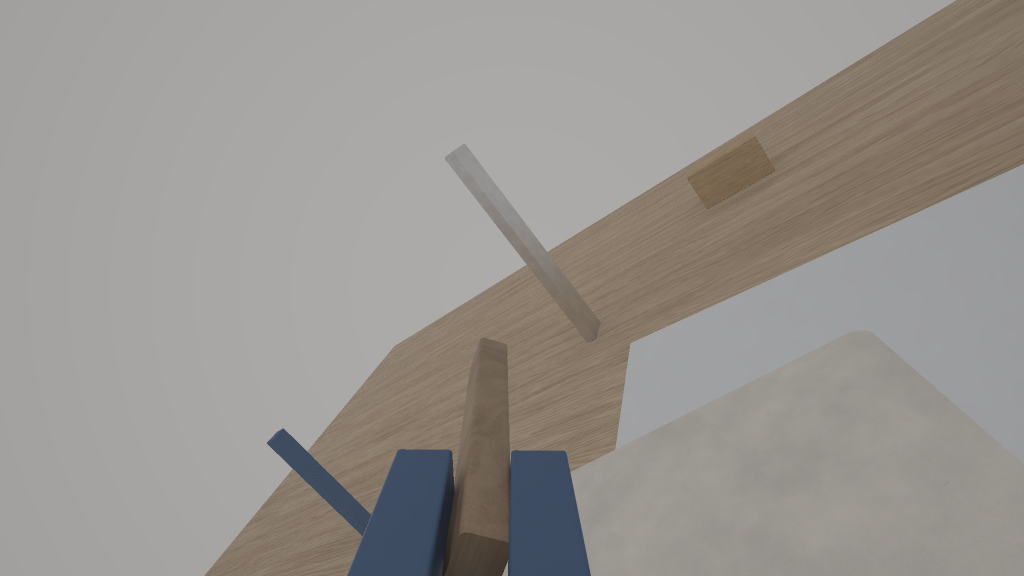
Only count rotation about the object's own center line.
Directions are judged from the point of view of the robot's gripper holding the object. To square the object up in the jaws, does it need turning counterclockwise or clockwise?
counterclockwise
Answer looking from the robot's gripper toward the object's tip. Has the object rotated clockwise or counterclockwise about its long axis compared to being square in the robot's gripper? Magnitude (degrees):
clockwise, 18°
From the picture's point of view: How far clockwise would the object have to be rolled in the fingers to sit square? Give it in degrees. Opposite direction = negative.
-18
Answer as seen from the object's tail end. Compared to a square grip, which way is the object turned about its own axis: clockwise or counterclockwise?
clockwise
